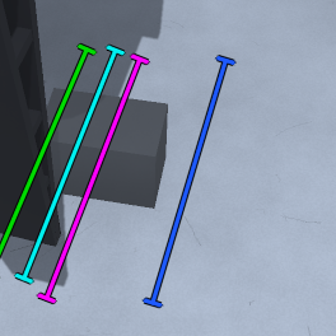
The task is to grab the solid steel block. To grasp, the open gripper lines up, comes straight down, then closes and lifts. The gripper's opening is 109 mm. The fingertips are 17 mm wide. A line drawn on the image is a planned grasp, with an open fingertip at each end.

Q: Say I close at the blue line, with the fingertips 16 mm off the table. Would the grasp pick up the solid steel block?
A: No.
